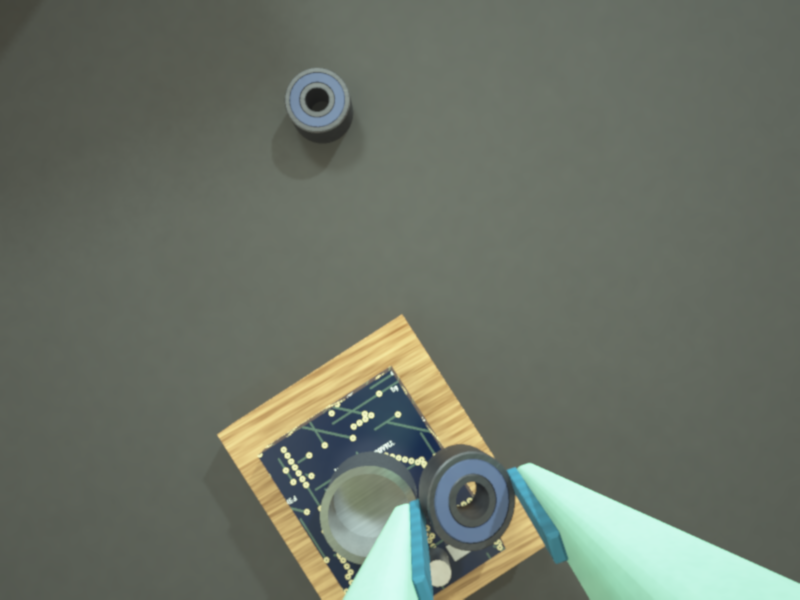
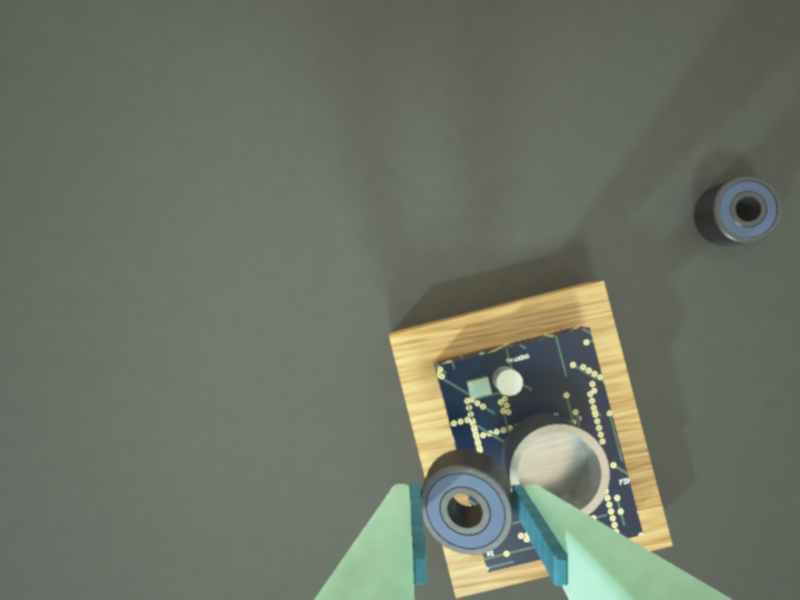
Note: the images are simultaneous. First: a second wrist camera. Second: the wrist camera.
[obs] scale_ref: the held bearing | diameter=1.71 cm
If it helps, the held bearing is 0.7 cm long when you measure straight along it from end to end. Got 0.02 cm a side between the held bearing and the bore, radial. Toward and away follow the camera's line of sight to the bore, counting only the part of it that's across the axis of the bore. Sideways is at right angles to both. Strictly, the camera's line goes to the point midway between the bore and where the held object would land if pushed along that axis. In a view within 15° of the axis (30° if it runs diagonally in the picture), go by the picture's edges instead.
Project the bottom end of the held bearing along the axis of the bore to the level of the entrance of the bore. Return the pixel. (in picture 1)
(457, 478)

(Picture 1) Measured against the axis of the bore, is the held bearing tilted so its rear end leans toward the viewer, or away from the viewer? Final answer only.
toward

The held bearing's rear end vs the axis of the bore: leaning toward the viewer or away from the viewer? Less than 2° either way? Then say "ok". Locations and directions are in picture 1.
toward

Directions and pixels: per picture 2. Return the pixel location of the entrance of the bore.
(559, 473)

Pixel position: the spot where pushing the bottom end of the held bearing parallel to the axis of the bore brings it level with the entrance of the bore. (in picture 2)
(463, 480)

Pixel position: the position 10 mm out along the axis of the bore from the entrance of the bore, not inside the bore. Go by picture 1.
(364, 545)

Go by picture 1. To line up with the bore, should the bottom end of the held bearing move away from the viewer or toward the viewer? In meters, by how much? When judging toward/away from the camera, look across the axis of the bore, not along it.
away, 0.0066 m

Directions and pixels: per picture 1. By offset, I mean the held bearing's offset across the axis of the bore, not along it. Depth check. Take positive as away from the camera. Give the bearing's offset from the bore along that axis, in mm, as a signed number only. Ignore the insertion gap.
-6.6

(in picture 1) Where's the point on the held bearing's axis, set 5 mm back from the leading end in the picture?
(469, 497)

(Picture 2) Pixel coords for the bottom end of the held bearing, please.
(467, 490)

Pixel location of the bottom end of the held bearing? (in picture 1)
(460, 488)

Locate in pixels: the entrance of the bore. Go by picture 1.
(369, 515)

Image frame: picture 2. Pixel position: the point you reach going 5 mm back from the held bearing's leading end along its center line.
(465, 505)

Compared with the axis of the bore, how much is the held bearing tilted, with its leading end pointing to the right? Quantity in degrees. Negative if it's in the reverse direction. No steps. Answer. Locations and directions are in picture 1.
-11

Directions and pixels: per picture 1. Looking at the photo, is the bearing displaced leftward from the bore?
No

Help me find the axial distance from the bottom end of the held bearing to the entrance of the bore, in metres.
0.0043 m

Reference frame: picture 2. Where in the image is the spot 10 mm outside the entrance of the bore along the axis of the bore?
(581, 498)
